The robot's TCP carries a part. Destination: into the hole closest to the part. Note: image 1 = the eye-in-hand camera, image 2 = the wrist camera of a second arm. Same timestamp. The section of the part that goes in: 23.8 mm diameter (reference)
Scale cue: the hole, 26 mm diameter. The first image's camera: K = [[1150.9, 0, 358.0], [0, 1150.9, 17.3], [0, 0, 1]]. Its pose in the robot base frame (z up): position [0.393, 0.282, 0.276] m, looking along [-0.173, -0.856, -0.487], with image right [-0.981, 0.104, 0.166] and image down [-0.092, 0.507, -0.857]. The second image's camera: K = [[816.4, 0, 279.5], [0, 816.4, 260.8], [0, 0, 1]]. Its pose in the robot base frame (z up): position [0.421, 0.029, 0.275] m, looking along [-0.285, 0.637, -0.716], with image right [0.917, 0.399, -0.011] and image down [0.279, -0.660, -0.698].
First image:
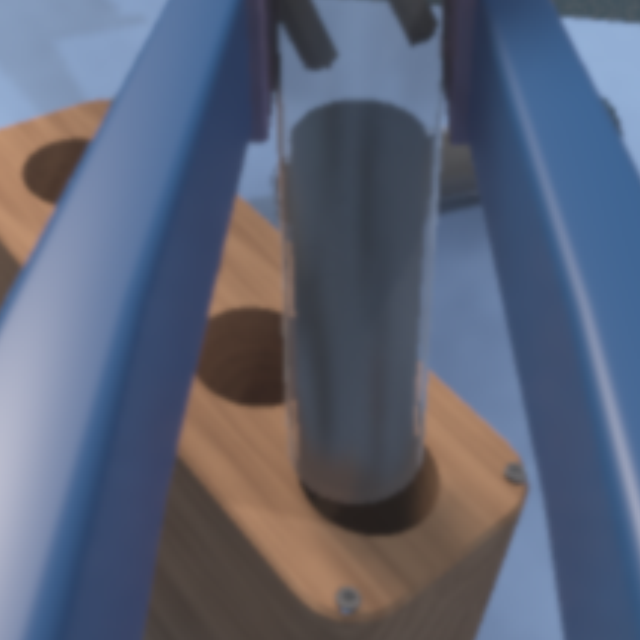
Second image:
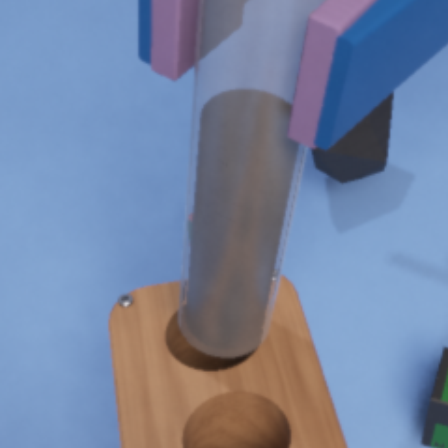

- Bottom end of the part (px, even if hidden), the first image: (355, 448)
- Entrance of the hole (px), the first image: (368, 471)
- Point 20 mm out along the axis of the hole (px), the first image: (388, 393)
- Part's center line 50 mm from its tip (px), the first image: (358, 228)
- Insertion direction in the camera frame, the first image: [-0.17, 0.86, 0.49]
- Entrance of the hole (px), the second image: (214, 331)
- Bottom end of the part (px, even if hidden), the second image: (224, 320)
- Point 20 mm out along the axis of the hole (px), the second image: (208, 280)
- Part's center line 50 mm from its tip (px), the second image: (243, 182)
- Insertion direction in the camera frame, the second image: [0.01, 0.70, 0.72]
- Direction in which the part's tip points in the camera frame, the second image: [-0.13, 0.64, 0.75]
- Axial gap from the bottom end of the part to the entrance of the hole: 6 mm
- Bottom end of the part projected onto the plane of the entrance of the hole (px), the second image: (225, 335)
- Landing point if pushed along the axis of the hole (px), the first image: (349, 471)
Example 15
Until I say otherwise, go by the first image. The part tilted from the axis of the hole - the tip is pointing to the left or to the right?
Right
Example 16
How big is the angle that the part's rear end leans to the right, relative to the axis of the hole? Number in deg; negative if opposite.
-9
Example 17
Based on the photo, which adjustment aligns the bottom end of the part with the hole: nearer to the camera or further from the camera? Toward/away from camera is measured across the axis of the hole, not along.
Further
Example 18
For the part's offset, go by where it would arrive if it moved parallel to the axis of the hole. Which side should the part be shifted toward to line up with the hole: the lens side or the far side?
the far side
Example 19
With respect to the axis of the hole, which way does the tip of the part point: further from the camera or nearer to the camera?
Further
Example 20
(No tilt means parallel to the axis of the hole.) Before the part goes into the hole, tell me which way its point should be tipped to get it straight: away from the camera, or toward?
Toward
